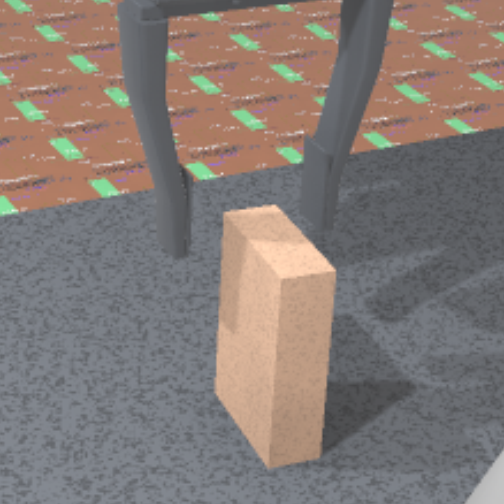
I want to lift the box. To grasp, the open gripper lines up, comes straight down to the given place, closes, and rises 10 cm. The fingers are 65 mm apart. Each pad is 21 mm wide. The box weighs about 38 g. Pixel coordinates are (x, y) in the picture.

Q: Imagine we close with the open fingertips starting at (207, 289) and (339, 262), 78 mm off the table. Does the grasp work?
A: Yes.
